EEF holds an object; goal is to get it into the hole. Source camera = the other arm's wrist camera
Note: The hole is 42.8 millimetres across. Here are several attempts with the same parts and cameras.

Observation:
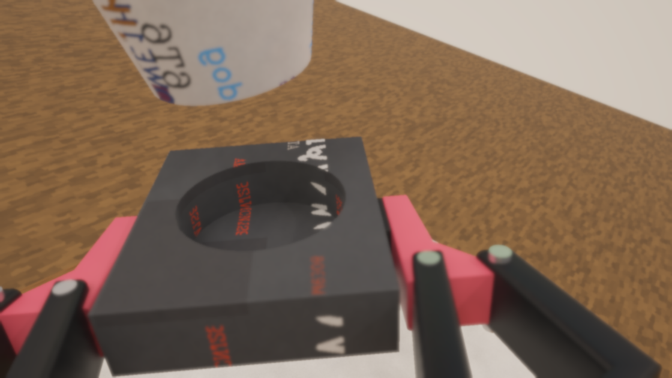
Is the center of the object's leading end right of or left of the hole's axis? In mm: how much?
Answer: Left, 2.2 mm
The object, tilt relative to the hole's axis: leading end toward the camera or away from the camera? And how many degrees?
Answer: Away, 4 degrees

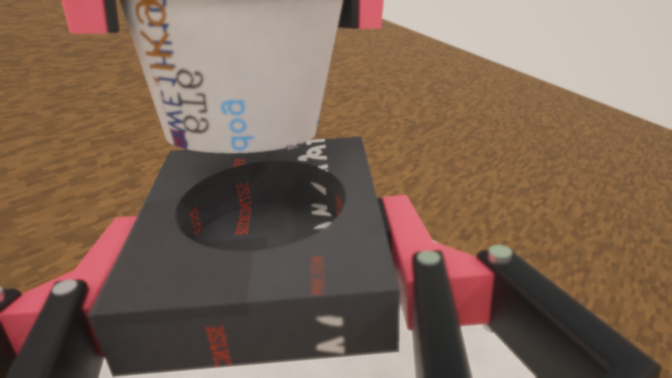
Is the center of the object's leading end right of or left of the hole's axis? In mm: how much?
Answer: Left, 2.2 mm
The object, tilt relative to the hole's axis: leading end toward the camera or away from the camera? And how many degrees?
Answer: Toward, 10 degrees
